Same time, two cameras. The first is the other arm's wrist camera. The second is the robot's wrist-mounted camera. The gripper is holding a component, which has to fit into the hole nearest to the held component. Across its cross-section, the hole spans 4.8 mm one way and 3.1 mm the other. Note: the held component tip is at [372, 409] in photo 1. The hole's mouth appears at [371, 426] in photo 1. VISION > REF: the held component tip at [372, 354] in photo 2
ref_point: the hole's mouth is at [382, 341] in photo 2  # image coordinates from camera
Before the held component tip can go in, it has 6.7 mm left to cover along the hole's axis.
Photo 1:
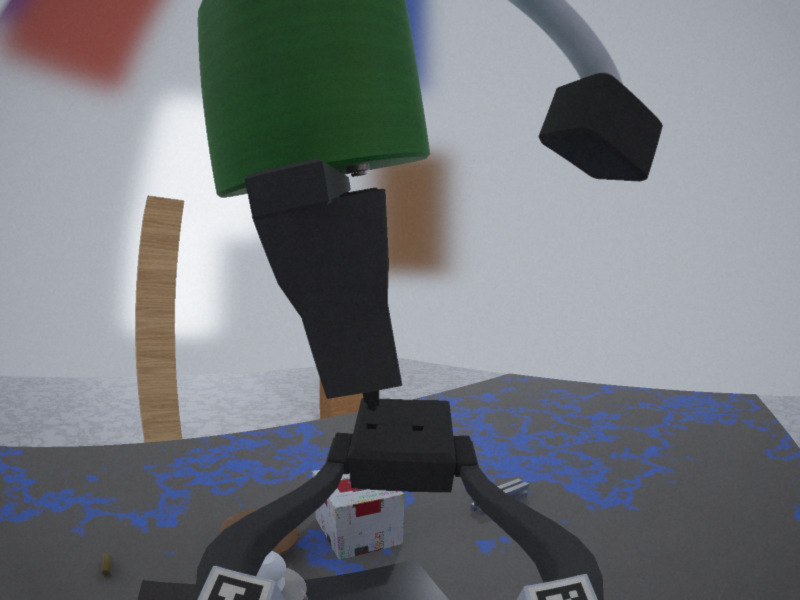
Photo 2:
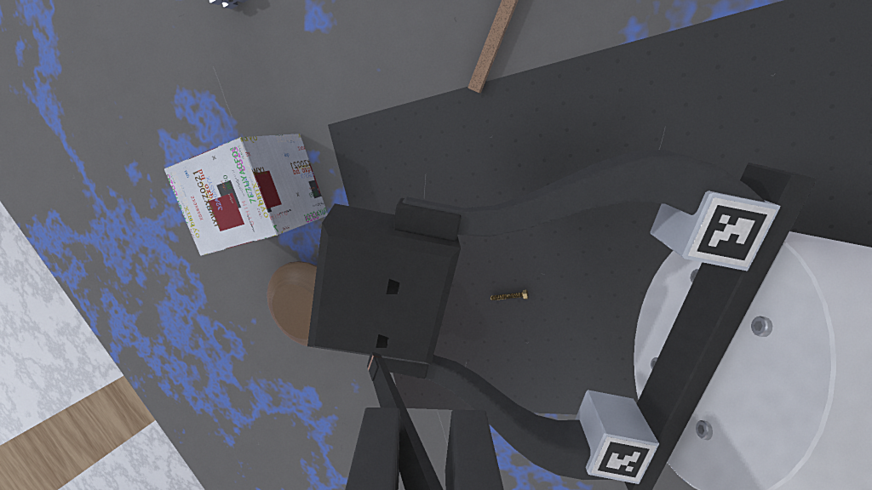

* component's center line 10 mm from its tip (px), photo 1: [371, 394]
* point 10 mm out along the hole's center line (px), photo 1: [370, 406]
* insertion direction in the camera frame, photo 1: [-0.02, 0.94, 0.35]
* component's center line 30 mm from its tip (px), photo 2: [406, 446]
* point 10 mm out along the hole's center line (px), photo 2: [379, 364]
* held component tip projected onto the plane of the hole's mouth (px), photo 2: [374, 339]
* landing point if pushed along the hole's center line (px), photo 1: [373, 422]

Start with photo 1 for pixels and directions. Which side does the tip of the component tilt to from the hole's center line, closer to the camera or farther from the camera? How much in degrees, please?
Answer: farther, 19 degrees

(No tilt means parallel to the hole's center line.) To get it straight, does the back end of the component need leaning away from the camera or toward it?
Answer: Away from the camera

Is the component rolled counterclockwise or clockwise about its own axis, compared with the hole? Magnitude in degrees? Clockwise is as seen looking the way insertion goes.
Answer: clockwise, 8 degrees

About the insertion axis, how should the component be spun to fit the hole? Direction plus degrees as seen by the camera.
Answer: CCW 8°

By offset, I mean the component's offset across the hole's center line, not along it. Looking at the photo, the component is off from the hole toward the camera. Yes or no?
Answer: No

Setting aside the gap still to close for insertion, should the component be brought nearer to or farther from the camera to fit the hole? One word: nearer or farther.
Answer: nearer

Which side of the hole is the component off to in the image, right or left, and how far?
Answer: Right, 1 mm

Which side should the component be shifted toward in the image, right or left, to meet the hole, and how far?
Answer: Left, 1 mm
